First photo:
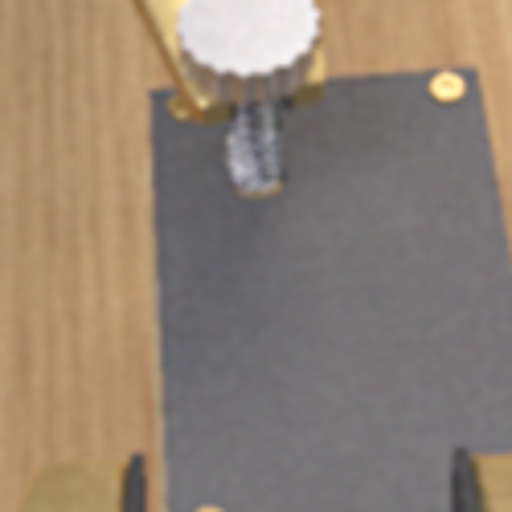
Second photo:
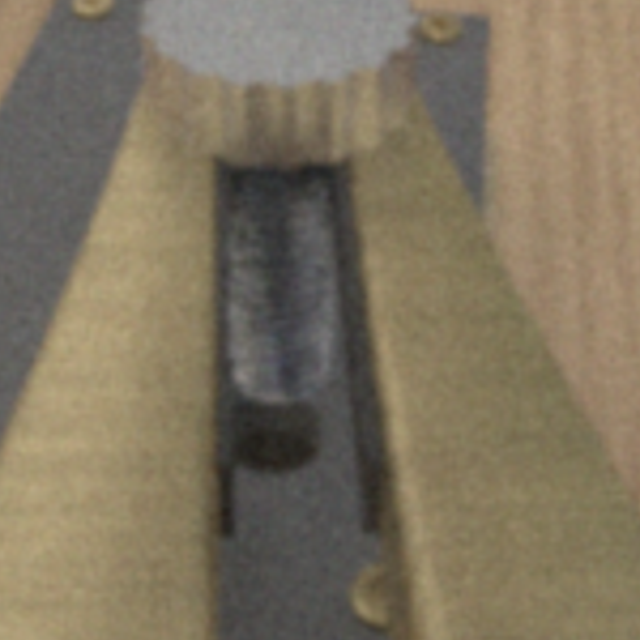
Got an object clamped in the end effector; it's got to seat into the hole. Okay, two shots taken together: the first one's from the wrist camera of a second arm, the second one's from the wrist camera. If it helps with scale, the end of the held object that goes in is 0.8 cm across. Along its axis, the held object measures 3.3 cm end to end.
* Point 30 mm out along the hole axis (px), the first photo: (251, 35)
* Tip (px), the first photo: (255, 172)
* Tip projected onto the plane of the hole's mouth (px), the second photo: (280, 407)
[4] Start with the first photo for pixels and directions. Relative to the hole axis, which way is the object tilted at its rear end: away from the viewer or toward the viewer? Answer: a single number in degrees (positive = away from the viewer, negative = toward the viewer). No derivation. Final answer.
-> -2
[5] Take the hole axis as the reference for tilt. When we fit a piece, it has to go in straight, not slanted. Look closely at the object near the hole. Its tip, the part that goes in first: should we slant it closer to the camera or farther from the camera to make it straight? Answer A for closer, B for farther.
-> A
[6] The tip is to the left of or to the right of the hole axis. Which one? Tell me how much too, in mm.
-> Left, 0.2 mm
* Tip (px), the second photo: (279, 370)
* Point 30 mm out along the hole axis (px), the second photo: (264, 121)
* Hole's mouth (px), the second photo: (271, 432)
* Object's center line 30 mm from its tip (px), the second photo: (278, 45)
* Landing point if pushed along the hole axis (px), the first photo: (255, 190)
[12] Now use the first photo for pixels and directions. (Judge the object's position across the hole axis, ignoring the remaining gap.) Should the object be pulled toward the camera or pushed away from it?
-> pushed
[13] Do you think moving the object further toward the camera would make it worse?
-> Yes
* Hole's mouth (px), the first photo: (256, 176)
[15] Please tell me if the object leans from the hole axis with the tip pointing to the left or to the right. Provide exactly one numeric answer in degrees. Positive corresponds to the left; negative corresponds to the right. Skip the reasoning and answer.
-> 0
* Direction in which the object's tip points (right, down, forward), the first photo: [0.05, 0.57, 0.82]
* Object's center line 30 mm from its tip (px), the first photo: (248, 34)
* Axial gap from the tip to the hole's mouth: 4.0 mm
